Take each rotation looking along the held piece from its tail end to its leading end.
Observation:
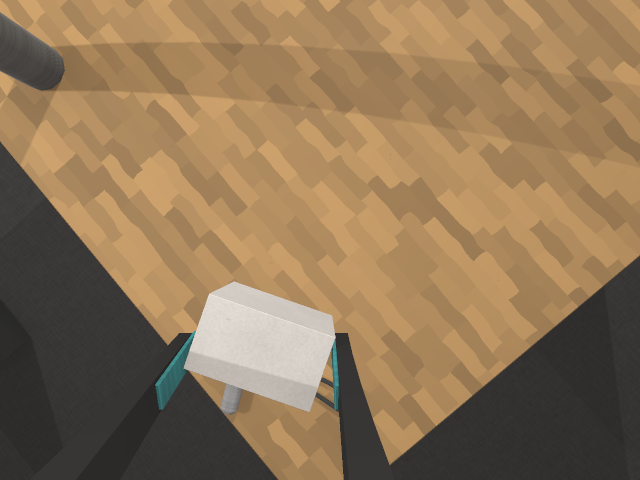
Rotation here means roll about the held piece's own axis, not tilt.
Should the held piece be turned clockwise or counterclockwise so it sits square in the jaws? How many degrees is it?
counterclockwise, 19.2°

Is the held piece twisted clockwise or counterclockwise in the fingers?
clockwise
